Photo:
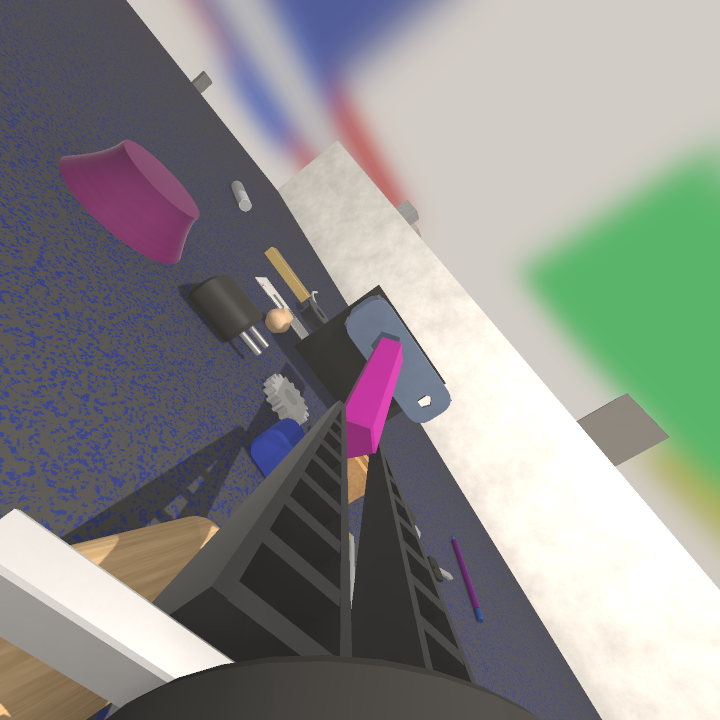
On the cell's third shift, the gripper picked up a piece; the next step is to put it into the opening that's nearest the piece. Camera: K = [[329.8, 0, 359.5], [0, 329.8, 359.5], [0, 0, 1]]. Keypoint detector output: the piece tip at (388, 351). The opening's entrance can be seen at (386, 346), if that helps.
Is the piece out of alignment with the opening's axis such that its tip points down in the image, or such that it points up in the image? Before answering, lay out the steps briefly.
Tip at (388, 351)
50 mm back along its center line: (376, 380)
If it were straight, that would be at (394, 369)
The difference has a component of 11.2 px down in the image
At about 1.49 px/mm, that's 11.2 / 1.49 = 7.5 mm
Its rear end leans asin(7.5 / 50) = 9° that way, so its tip points up in the image
So: up
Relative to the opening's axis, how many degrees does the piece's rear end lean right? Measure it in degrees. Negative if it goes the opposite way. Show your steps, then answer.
Tip at (388, 351)
50 mm back along its center line: (376, 380)
If it were straight, that would be at (394, 369)
The difference has a component of 16.8 px left
At about 1.56 px/mm, that's 16.8 / 1.56 = 10.8 mm
Its rear end leans asin(10.8 / 50) = 12° that way, so its tip points right
So: -12
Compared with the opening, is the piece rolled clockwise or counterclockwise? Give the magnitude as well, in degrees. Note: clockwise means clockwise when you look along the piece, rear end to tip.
counterclockwise, 5°
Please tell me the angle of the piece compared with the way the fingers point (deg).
13°
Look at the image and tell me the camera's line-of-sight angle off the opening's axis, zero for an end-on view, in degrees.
13°
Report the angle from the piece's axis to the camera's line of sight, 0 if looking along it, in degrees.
23°
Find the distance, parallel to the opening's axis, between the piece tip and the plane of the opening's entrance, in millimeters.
Unclear from nearly end-on: probably 0 to 21 mm. A side view would help.
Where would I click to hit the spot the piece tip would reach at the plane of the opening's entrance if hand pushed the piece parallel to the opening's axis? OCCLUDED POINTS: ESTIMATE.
(387, 348)
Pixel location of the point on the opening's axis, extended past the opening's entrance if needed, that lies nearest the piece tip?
(387, 350)
